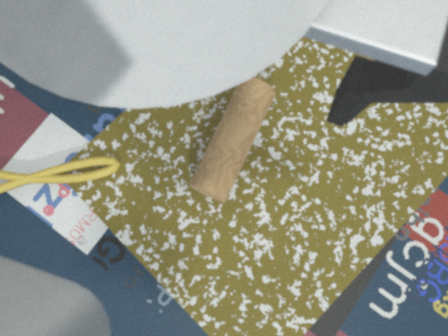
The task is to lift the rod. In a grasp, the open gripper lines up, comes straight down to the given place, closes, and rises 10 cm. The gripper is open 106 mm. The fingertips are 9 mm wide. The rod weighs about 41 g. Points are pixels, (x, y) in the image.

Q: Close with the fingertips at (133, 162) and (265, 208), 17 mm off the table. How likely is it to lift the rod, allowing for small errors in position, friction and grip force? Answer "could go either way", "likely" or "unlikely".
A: likely
